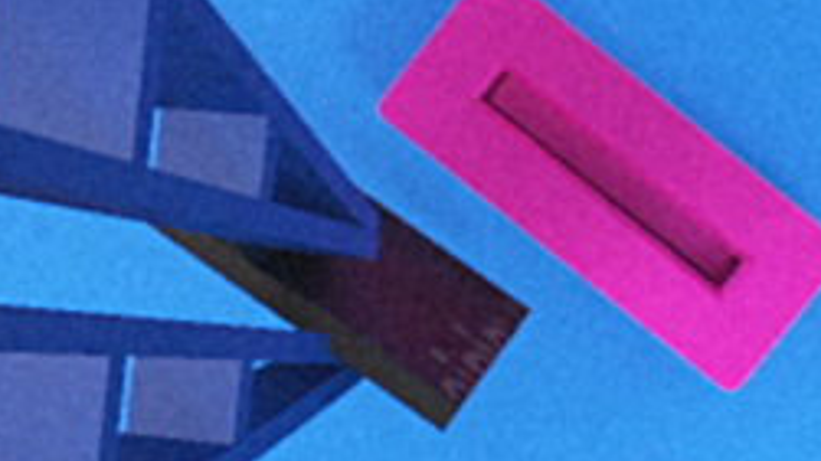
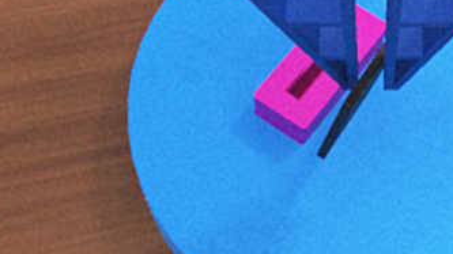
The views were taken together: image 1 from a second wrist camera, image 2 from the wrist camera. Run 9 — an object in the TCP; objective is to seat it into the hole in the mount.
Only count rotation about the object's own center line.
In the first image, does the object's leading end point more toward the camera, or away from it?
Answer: Away
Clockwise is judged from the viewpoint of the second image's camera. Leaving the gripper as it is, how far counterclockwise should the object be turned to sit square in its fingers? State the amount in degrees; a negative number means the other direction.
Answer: 30
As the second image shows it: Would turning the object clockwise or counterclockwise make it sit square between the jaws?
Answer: Counterclockwise
